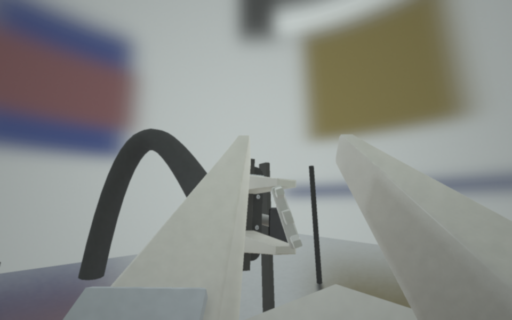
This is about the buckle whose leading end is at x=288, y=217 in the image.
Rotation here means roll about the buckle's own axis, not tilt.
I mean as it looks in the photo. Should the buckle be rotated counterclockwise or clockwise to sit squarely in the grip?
Clockwise

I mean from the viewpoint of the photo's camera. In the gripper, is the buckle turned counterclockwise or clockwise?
Counterclockwise

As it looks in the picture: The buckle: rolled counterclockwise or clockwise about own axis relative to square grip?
Counterclockwise
